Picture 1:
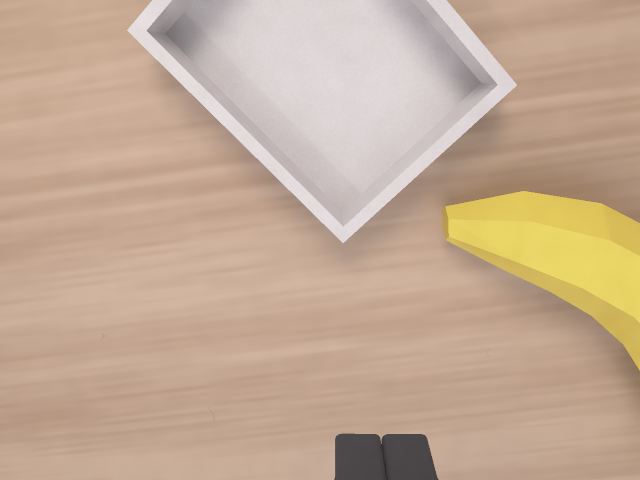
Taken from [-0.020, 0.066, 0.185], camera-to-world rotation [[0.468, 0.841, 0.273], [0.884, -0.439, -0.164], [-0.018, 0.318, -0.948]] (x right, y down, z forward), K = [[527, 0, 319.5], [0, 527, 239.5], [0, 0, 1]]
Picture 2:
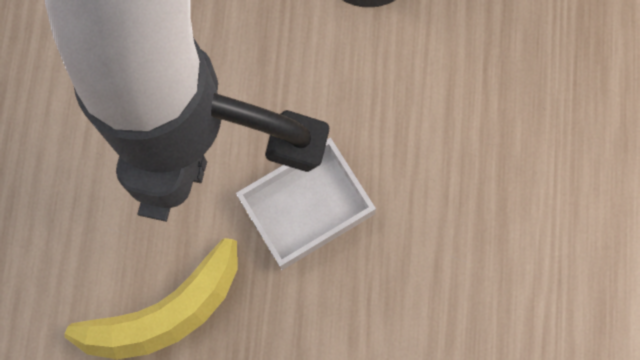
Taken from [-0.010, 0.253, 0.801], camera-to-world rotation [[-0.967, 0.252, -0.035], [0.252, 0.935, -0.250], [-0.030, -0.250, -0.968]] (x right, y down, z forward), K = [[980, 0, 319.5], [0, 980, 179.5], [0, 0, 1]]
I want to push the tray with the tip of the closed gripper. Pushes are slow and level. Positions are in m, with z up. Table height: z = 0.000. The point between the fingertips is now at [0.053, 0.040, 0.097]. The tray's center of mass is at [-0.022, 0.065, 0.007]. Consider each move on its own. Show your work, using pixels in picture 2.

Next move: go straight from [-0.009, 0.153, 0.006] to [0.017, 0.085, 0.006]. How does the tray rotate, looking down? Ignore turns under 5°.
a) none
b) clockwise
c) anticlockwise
Center of mass: [306, 204]
Path: [317, 311] to [266, 239]
Looking along the push, its line passes 0.043 m left of the center of mass.
Pushing on the left turns it clockwise.
Answer: b

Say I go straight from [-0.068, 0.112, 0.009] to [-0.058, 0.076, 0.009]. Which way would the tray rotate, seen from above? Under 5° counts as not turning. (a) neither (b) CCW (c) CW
Center of mass: [306, 204]
Path: [375, 243] to [351, 205]
Looking along the push, its line passes 0.031 m right of the center of mass.
Pushing on the right turns it counterclockwise.
Answer: b

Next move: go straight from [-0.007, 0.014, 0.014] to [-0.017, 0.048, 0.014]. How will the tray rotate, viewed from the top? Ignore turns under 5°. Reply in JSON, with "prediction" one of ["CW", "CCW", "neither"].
Center of mass: [306, 204]
Path: [273, 149] to [294, 184]
The line of the push goes through the center of mass.
That leaves almost no lever to turn it.
Answer: {"prediction": "neither"}

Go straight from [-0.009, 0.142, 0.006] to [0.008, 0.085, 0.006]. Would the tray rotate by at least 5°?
Center of mass: [306, 204]
Path: [314, 297] to [277, 236]
Looking along the push, its line passes 0.034 m left of the center of mass.
Pushing on the left turns it clockwise.
Answer: Yes.

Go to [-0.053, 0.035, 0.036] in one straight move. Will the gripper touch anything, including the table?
Path of the gripper's tip: [195, 170] to [332, 151]
Height above the table: 0.097 m to 0.036 m
Nothing is in the way.
Answer: No

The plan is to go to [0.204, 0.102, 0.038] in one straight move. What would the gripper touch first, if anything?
Path of the gripper's tip: [195, 170] to [36, 312]
Height above the table: 0.097 m to 0.038 m
Nothing is in the way.
Answer: Nothing

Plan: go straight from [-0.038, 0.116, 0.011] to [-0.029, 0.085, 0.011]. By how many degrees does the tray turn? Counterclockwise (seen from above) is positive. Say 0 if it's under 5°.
Center of mass: [306, 204]
Path: [340, 256] to [320, 224]
Looking along the push, its line passes 0.001 m right of the center of mass.
That leaves almost no lever to turn it.
Answer: 0

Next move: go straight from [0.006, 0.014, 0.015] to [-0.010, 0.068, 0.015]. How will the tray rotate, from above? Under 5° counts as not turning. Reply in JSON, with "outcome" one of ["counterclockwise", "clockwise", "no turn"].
Center of mass: [306, 204]
Path: [258, 153] to [292, 209]
Looking along the push, its line passes 0.012 m right of the center of mass.
Pushing on the right turns it counterclockwise.
Answer: {"outcome": "counterclockwise"}
